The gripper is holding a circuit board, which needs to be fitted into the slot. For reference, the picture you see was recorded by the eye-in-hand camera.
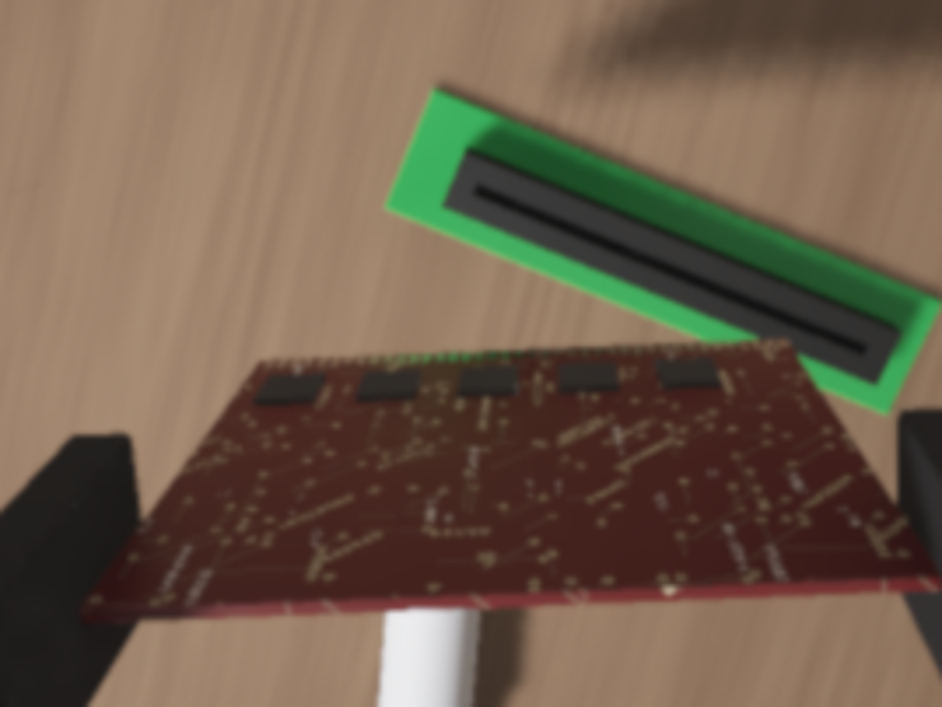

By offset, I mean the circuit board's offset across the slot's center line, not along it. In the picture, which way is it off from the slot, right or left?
left
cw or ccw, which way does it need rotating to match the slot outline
cw
